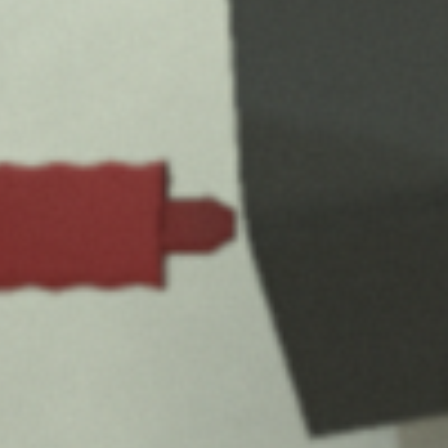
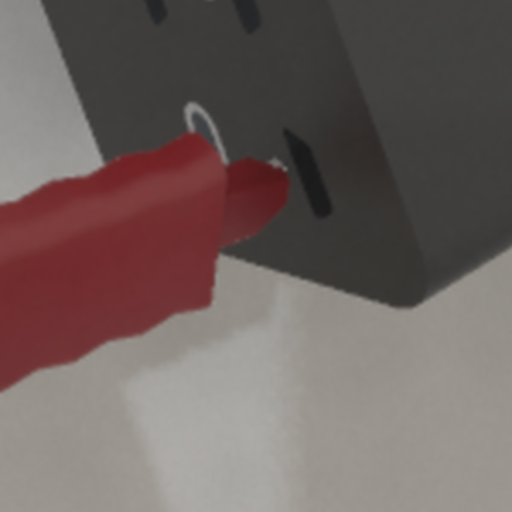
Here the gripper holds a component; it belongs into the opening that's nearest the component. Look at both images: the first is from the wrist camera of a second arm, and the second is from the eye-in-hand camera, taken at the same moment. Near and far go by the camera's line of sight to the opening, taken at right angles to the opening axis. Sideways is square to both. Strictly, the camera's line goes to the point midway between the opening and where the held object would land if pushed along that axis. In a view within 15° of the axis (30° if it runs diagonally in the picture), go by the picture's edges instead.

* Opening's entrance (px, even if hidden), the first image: (256, 218)
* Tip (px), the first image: (236, 223)
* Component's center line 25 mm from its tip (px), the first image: (38, 227)
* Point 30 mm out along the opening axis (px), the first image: (17, 258)
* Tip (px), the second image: (283, 188)
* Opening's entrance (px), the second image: (309, 175)
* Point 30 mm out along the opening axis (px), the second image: (19, 341)
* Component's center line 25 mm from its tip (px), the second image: (35, 283)
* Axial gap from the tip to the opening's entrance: 0.0026 m
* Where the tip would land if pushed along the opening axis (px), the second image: (307, 175)
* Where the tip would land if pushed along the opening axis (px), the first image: (256, 220)
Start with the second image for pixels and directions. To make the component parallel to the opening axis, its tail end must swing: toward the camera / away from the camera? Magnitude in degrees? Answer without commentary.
Away, 6°
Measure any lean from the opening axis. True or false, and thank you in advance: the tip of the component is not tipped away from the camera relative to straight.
False
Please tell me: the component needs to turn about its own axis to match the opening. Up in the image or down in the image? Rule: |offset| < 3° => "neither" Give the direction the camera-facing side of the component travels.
Up
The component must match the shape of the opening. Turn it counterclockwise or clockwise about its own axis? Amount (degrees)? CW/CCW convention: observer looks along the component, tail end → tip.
Counterclockwise, 30°
